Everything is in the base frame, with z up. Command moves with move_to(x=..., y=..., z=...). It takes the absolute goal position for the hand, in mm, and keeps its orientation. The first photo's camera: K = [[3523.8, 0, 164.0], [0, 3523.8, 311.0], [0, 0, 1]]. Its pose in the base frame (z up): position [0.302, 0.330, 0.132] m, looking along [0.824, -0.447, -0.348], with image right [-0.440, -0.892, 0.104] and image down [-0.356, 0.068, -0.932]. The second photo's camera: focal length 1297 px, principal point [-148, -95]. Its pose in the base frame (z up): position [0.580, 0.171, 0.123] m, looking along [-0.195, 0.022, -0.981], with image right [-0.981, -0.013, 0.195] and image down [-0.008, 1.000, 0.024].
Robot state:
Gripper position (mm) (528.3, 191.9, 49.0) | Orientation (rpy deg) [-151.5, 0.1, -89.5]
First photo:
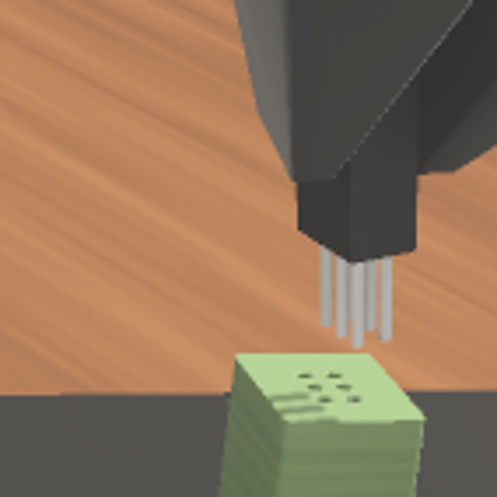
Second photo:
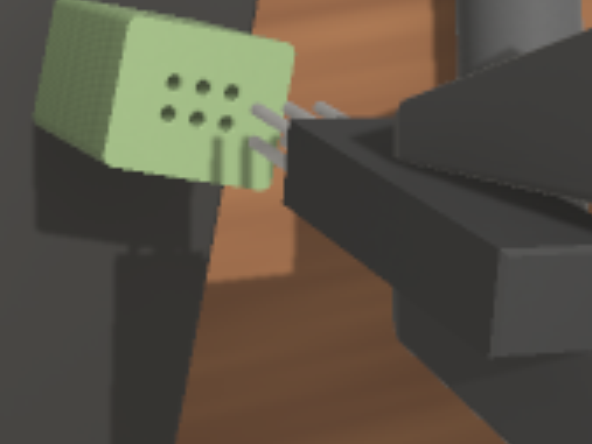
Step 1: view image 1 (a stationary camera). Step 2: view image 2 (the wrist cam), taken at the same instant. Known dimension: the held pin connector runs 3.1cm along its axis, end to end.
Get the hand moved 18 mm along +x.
move_to(x=546.3, y=191.9, z=49.0)
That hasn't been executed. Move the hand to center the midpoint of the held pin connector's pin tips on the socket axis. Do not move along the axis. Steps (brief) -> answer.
Now at (528.3, 191.9, 49.0)
Move by (3.9, -0.5, 0.0)
x: 528.3 + 3.9 = 532.2
y: 191.9 - 0.5 = 191.4
z: 49.0 + 0.0 = 49.0
So: move_to(x=532.2, y=191.4, z=49.0)
